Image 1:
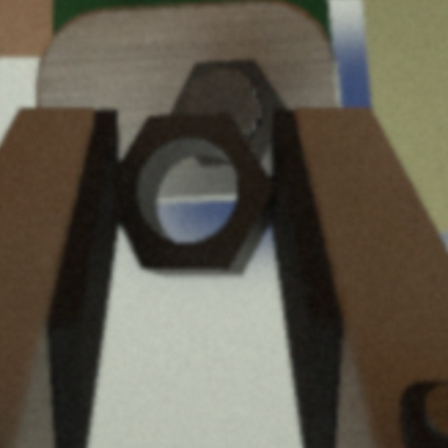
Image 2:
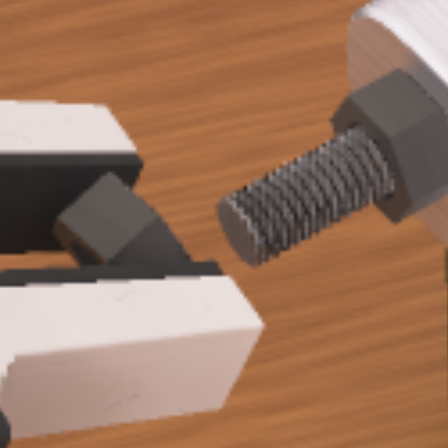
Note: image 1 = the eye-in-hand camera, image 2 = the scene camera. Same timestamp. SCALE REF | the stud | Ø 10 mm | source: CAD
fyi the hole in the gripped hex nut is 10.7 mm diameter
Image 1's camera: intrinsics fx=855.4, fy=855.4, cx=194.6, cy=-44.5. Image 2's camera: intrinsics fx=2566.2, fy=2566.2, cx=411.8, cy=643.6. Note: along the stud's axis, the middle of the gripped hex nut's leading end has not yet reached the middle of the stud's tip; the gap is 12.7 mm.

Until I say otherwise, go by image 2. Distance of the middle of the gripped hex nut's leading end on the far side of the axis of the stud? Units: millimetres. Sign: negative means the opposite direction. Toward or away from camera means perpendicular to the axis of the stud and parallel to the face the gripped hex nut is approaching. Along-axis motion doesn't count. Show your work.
Leading end at (151, 228), stud at (237, 234)
Gap along the axis ≈ 12.7 mm
Pushed straight on, it lands at (238, 181)
Its miss has a component of 26.6 px to the near side
Scale that way ≈ 2.63 px/mm
Offset = 26.6 / 2.63 = 10.1 mm
Answer: -10.1
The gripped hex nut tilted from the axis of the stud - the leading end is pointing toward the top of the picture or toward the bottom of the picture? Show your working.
Leading end at (151, 228)
10 mm back along its center line: (91, 282)
If it were straight, that would be at (81, 266)
The difference has a component of 19.4 px toward the bottom of the picture
At about 8.49 px/mm, that's 19.4 / 8.49 = 2.3 mm
Its back end leans asin(2.3 / 10) = 13° that way, so its leading end points toward the top of the picture
Answer: Up
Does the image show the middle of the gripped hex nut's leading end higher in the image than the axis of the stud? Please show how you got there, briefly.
Leading end at (151, 228), stud at (237, 234)
Gap along the axis ≈ 12.7 mm
Pushed straight on, it lands at (238, 181)
Its miss has a component of 45.8 px toward the top of the picture
Scale that way ≈ 8.17 px/mm
Offset = 45.8 / 8.17 = 5.6 mm
Answer: Yes
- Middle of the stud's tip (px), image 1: (221, 105)
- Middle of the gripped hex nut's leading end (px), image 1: (202, 201)
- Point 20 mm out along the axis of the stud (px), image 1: (211, 96)
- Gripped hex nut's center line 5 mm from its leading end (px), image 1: (193, 194)
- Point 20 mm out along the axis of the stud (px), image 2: (103, 307)
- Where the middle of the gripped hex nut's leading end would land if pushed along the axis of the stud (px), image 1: (209, 195)
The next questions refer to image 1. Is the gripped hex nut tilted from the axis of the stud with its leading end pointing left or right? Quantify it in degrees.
7° right
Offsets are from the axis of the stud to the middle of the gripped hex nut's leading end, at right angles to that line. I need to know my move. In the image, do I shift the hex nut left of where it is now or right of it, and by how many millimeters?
Right of it, 1.5 mm
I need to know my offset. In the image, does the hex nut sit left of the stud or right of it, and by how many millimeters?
Left of it, 1.5 mm
